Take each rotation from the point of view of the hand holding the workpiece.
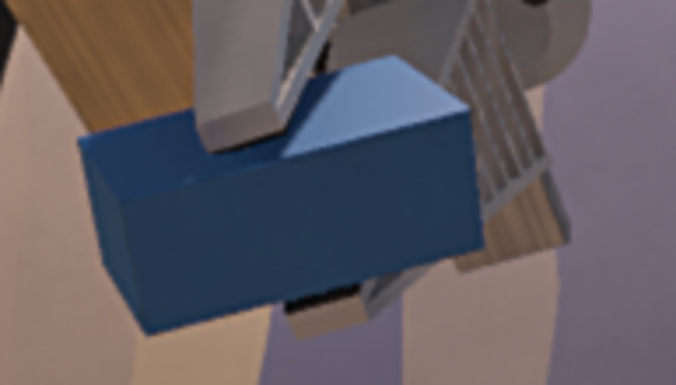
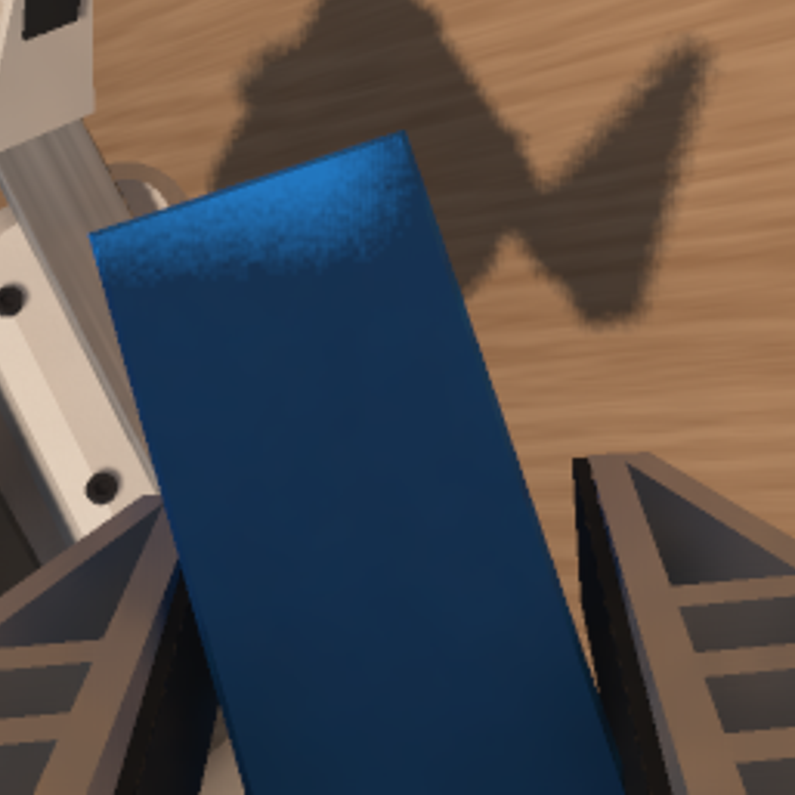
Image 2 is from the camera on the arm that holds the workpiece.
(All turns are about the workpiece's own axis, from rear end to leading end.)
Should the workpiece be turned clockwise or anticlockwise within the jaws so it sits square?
Clockwise
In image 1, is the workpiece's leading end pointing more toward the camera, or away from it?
Toward
